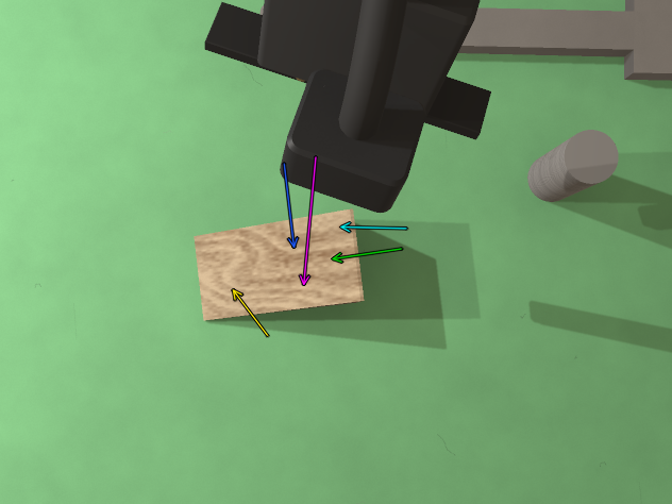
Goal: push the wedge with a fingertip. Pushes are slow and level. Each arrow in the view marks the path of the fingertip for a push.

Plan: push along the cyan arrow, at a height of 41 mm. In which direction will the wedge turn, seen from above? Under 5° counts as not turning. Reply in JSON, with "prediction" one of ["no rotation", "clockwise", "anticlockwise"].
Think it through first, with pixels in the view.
The push goes from (406, 228) to (341, 227).
In the view, it goes mostly left.
The center of mass is at (298, 265).
The push's line passes above the center of mass.
Pushing left, above the center of mass, turns it counterclockwise.
Answer: {"prediction": "anticlockwise"}
